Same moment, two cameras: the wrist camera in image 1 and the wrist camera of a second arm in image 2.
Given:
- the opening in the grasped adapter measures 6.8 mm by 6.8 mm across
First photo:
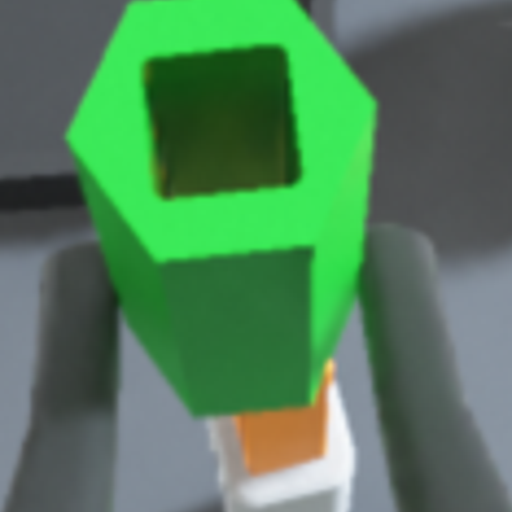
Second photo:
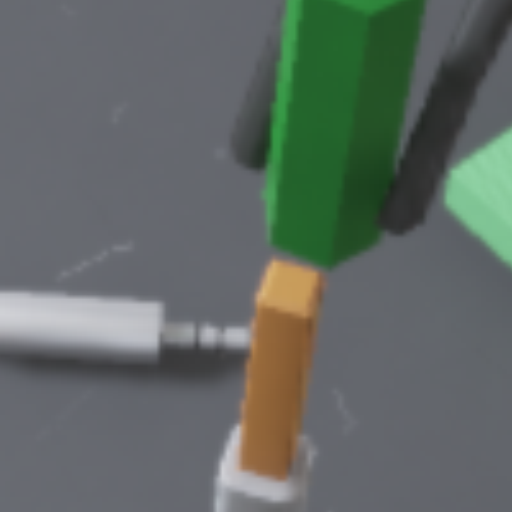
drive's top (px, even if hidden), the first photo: (273, 333)
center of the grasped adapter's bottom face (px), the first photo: (241, 314)
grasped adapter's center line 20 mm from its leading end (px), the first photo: (232, 233)
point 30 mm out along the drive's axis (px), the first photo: (268, 218)
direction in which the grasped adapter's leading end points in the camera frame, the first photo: [0.09, 0.37, 0.93]
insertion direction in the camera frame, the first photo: [0.09, 0.37, 0.93]
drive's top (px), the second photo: (292, 284)
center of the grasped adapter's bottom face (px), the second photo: (322, 219)
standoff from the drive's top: 12 mm
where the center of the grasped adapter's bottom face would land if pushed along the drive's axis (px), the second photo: (312, 283)
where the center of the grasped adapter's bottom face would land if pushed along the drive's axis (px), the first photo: (245, 353)

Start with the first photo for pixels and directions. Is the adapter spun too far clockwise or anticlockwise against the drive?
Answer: clockwise

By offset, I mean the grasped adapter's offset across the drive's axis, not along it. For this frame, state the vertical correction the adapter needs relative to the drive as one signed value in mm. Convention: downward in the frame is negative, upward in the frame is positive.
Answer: +1 mm

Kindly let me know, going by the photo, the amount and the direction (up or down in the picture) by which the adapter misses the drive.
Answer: Down, 1 mm
